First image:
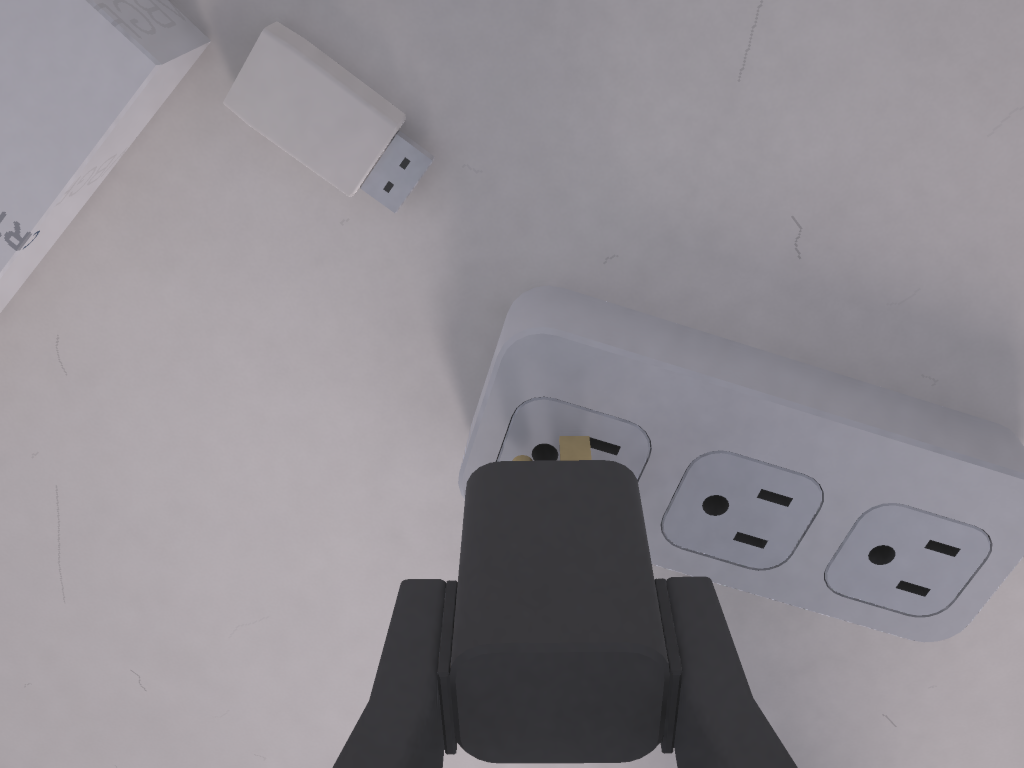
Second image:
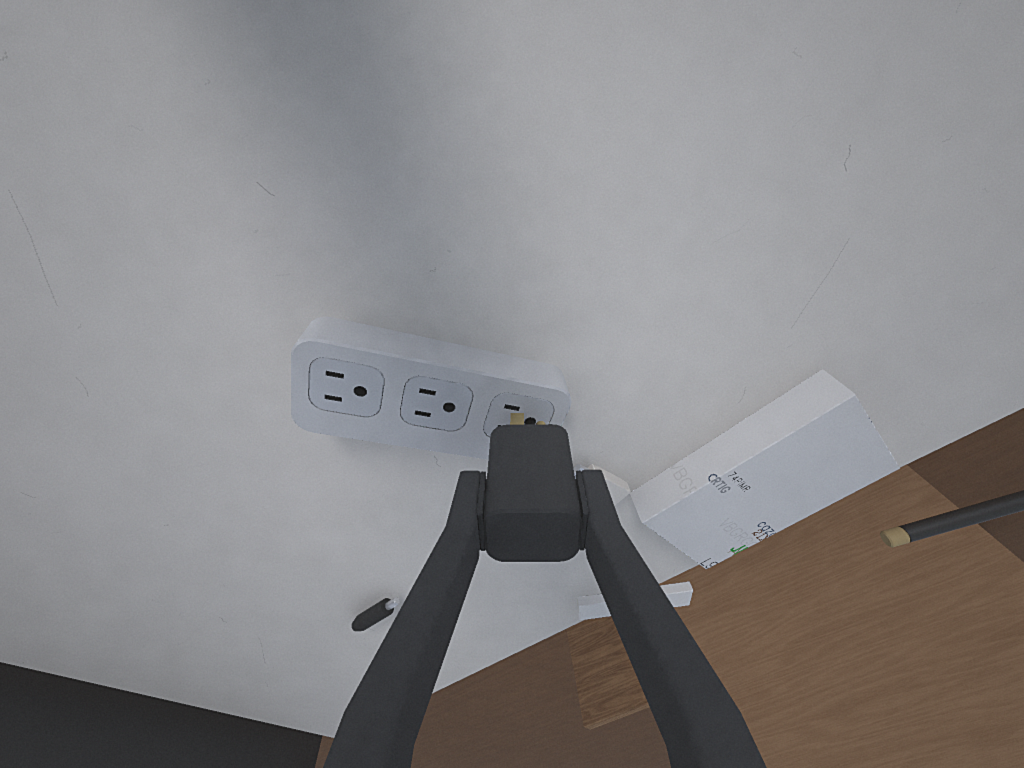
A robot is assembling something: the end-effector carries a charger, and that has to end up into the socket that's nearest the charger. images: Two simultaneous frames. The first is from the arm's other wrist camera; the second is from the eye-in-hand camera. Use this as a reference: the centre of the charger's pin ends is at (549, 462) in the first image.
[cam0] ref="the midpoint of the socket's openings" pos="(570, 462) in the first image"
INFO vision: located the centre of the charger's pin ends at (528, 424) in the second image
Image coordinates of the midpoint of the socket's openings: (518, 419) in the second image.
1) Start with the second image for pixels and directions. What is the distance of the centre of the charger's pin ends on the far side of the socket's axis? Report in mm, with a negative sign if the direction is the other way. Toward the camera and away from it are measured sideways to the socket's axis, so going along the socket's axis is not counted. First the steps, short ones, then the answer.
The second image: leading end at (528, 424), socket at (518, 419)
The first image: leading end at (549, 462), socket at (570, 462)
Let g be the gap along the axis, d the offset away from the second image's camera, and s the offset to the right in the second image
s ≈ 4.2 mm
In the second image it looks 2.7 mm out along the axis: 0.64 g + 0.77 d - 0.01 s = 2.7
In the first image it looks 0.4 mm out along the axis: 0.58 g - 0.8 d + 0.13 s = 0.4
Solving: g = 2.2 mm, d = 1.8 mm
Answer: 1.8
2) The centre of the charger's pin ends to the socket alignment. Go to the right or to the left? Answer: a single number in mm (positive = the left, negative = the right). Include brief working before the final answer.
Leading end at (528, 424), socket at (518, 419)
Gap along the axis ≈ 2.2 mm
Pushed straight in, it lands at (527, 421)
Its miss has a component of 8.8 px to the right
Scale that way ≈ 2.09 px/mm
Offset = 8.8 / 2.09 = 4.2 mm
Answer: 4.2
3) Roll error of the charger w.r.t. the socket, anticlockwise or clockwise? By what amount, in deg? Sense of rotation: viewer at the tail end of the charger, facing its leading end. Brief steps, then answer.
Across its leading end, its midline runs from (510, 424) to (545, 424)
Matched to the socket, that would run from (511, 420) to (544, 428)
So it's rolled about 18° anticlockwise
Answer: anticlockwise, 18°
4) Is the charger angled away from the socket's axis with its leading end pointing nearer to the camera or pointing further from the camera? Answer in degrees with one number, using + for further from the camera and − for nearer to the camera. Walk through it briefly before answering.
If it were straight, the charger would be seen about 40° from end-on
It's seen about 38° from end-on
Its tail end leans 40 - 38 = 2° nearer to the camera, so its leading end points further from the camera
Answer: 2
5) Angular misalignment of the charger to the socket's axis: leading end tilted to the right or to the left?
right
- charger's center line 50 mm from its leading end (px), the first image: (556, 642)
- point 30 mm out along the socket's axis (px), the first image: (563, 554)
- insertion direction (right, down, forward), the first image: [0.10, -0.51, 0.85]
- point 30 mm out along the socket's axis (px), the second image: (525, 465)
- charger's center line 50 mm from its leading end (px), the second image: (531, 507)
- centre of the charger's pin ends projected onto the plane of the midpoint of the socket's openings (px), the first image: (550, 456)
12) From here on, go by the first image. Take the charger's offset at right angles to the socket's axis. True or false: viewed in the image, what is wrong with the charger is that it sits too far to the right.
False
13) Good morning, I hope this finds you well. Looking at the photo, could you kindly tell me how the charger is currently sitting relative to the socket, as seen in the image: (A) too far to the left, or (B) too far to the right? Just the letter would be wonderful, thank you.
A
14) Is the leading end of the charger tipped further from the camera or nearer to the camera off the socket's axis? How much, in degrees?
nearer, 1°
